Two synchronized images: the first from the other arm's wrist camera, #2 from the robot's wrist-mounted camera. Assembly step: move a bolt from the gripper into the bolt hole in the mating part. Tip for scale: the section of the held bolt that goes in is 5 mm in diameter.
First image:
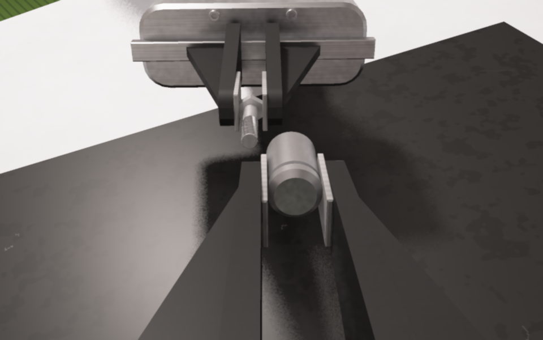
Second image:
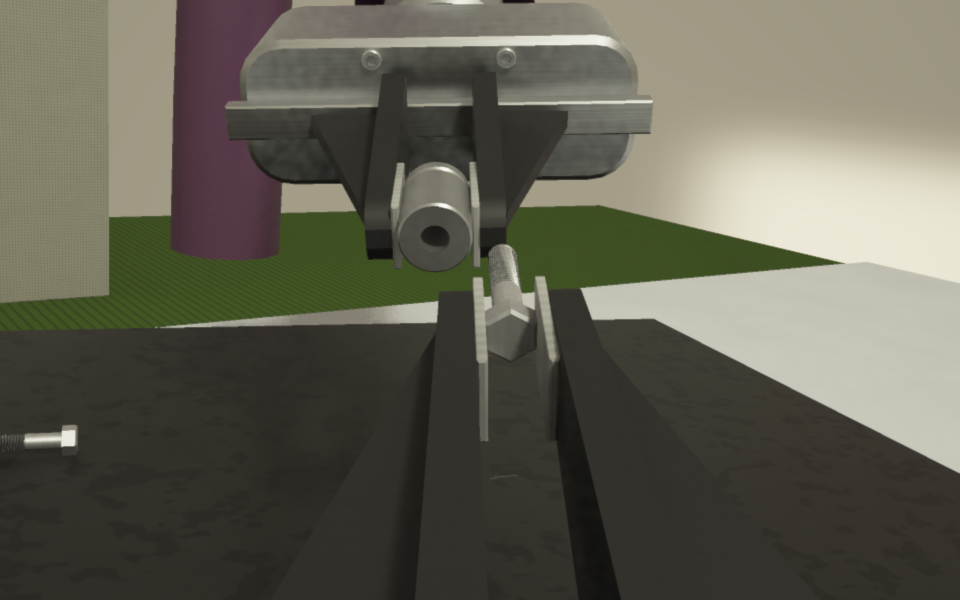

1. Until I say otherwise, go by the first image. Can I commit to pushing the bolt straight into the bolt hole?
Not yet. Move the bolt 11.7 mm right. Then guide it straight in.
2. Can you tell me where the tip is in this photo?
[249, 141]
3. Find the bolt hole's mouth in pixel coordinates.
[290, 153]
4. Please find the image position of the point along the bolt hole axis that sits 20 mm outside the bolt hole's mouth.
[287, 125]
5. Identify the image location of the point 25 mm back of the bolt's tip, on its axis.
[250, 110]
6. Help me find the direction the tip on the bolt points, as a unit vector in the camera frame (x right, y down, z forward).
[0.02, 0.46, -0.89]
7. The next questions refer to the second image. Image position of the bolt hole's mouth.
[434, 239]
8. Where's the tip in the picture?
[502, 256]
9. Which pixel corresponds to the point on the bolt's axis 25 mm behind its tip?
[509, 326]
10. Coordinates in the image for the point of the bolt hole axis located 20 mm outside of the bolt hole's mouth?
[433, 288]
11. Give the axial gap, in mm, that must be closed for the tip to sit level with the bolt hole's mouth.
8.4 mm
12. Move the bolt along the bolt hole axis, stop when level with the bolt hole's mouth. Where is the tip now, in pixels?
[500, 237]
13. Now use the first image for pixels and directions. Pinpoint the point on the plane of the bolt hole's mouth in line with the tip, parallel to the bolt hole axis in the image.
[248, 153]
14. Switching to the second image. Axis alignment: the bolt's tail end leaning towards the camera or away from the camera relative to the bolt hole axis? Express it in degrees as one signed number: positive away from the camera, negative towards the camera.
0
